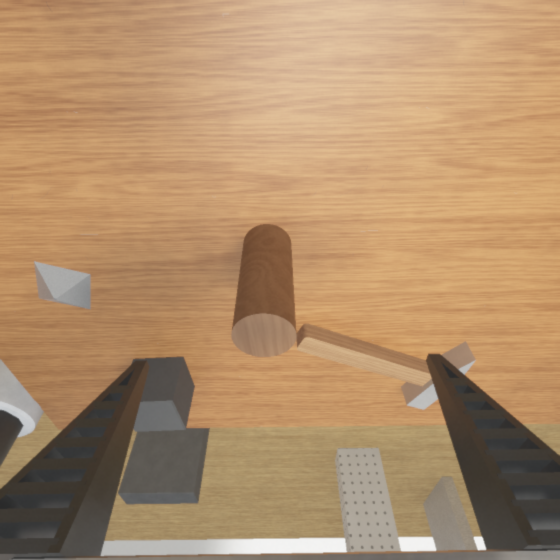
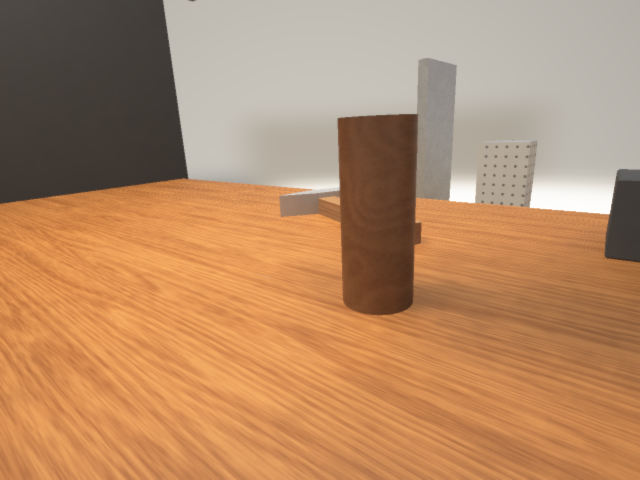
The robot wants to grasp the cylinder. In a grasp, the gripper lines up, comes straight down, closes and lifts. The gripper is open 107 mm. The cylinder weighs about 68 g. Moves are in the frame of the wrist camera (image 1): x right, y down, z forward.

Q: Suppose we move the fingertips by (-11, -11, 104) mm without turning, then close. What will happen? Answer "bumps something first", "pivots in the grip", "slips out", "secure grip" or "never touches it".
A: secure grip
